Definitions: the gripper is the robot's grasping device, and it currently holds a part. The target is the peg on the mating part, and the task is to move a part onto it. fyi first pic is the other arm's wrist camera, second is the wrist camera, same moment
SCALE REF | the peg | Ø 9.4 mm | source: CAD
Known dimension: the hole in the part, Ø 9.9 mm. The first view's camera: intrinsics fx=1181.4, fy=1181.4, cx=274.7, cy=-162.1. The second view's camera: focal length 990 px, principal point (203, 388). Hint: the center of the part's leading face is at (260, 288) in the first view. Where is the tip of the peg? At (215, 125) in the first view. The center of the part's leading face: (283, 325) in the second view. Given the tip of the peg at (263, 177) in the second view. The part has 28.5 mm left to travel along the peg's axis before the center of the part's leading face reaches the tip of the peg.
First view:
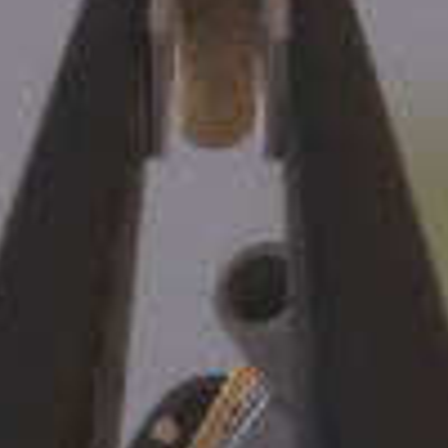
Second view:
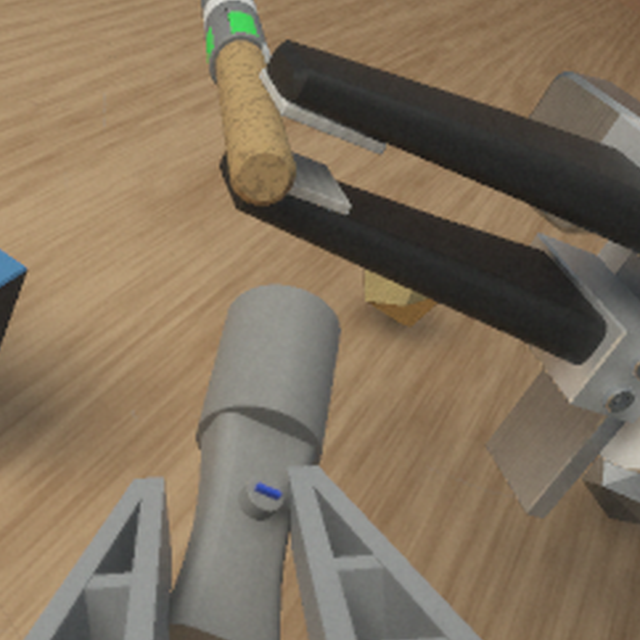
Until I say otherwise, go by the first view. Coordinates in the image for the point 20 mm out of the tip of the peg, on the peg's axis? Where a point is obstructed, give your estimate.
(213, 226)

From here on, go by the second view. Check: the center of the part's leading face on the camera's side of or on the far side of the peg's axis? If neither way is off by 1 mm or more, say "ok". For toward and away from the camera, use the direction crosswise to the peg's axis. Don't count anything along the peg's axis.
Far side

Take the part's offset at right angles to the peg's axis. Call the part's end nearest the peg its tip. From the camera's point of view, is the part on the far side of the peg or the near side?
The far side

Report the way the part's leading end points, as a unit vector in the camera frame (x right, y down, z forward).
[0.20, -0.75, 0.63]

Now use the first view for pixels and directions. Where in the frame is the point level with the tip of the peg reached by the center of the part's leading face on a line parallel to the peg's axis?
(270, 148)

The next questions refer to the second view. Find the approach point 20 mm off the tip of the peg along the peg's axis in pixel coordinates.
(276, 239)

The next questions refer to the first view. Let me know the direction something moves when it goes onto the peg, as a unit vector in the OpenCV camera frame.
[0.05, -0.81, -0.59]

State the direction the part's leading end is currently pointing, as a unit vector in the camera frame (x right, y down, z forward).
[-0.29, -0.71, -0.64]

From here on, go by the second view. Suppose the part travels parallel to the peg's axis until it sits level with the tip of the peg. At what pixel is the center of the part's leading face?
(264, 225)

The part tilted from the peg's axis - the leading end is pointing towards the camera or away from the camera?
Towards

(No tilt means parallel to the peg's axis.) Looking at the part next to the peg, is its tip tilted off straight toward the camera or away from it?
Its tip is tilted off toward the camera.

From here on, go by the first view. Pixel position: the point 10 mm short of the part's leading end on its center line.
(281, 322)

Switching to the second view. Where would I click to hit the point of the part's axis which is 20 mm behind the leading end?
(256, 456)

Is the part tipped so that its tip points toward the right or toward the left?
Its tip points toward the right.

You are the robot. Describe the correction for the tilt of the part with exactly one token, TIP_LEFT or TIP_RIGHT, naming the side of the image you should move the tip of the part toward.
TIP_LEFT

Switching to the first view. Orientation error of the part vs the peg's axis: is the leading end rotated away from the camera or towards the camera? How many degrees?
6 deg towards
